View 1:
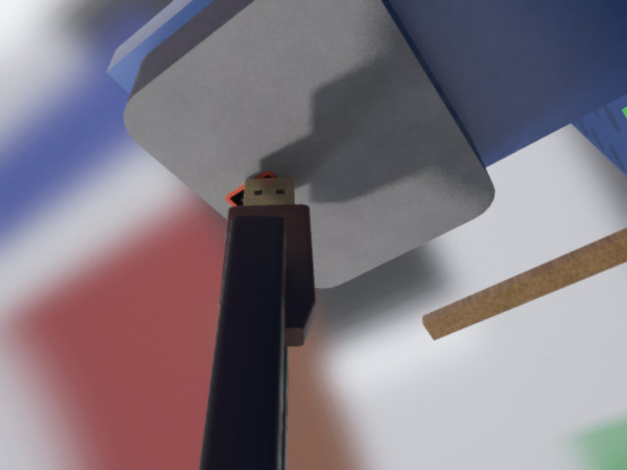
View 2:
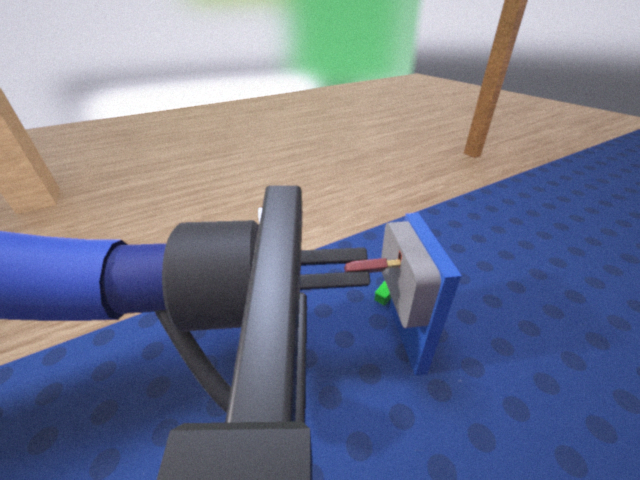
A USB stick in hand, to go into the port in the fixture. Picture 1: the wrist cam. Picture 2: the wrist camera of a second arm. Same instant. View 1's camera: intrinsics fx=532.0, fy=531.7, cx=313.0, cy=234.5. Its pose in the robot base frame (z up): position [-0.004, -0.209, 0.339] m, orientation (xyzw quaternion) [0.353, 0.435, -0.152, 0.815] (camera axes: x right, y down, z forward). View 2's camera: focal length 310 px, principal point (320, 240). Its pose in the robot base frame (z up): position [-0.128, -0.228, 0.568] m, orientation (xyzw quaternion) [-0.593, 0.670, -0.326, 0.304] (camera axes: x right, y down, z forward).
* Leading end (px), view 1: (270, 184)
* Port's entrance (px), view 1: (254, 192)
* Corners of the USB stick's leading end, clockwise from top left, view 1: (245, 178), (294, 176), (294, 191), (246, 192)
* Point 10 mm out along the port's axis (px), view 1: (254, 219)
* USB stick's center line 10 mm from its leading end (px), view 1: (269, 211)
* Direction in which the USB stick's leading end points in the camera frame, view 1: [-0.05, -0.70, 0.72]
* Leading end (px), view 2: (398, 263)
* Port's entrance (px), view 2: (399, 259)
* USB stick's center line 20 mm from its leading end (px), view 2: (375, 265)
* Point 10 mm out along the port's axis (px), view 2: (387, 260)
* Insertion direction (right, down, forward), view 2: [0.99, -0.08, 0.08]
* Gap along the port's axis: 0.0002 m
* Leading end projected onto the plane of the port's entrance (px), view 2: (398, 263)
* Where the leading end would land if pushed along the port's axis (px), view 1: (270, 184)
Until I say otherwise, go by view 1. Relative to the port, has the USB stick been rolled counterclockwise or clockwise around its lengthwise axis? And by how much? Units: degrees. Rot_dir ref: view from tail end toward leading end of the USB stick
35 degrees clockwise
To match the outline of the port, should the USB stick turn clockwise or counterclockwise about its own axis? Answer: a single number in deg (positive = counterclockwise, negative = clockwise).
35
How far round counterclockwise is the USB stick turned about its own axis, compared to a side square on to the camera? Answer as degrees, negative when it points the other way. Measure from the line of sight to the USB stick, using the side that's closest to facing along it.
4
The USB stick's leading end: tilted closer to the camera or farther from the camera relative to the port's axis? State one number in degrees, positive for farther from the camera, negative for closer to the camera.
1
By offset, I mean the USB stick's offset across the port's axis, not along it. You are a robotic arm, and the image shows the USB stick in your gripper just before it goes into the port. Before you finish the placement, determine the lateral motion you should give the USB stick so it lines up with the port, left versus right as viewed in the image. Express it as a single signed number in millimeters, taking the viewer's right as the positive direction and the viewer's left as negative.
-3.7 mm
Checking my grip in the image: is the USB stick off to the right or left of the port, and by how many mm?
Right, 3.7 mm
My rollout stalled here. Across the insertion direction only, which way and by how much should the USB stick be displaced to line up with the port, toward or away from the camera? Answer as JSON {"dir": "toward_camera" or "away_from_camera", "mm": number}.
{"dir": "away_from_camera", "mm": 2.9}
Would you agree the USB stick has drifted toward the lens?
Yes
